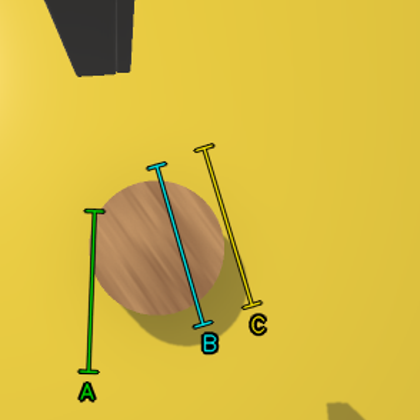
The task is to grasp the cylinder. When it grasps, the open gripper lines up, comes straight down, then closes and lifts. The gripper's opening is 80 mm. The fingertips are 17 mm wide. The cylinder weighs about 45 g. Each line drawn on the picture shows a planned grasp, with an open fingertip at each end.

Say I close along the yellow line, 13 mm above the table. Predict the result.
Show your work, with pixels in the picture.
Open fingertips: (204, 148) and (251, 305)
Way in: clear.
The fingers overlap it by 11 mm from their tips.
They only catch its edge, so the first finger pushes it aside.
Answer: A finger catches its edge, and pushes it aside.
